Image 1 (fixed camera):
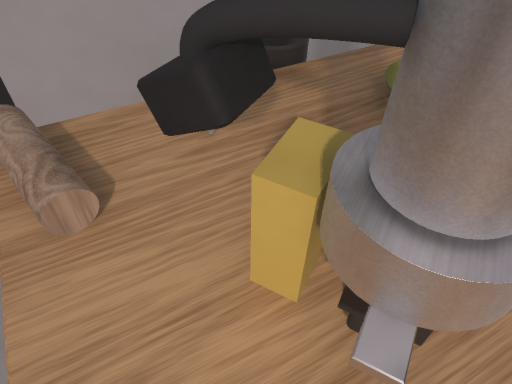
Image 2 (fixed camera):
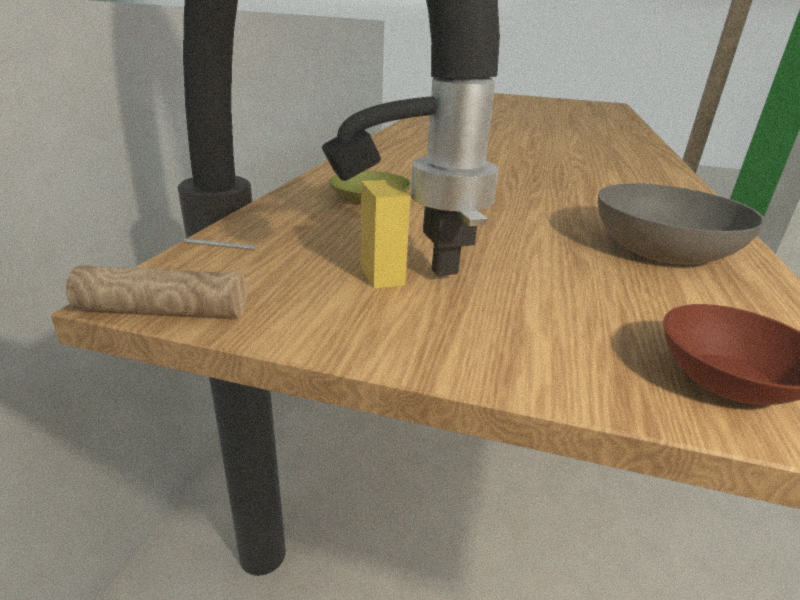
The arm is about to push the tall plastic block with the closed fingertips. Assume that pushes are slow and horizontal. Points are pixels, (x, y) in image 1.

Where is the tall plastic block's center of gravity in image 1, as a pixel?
[297, 214]

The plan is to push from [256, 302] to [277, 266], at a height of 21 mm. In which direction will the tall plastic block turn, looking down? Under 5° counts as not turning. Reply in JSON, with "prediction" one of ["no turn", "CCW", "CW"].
{"prediction": "no turn"}
